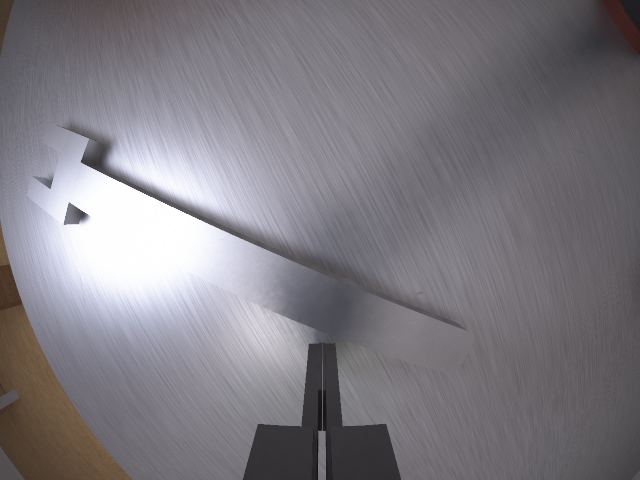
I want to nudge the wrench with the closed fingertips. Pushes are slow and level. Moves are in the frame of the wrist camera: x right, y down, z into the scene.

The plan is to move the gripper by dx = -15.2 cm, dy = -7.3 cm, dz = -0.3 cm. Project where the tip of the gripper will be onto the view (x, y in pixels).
[58, 204]

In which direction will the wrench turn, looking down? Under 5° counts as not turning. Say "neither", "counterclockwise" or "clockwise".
neither
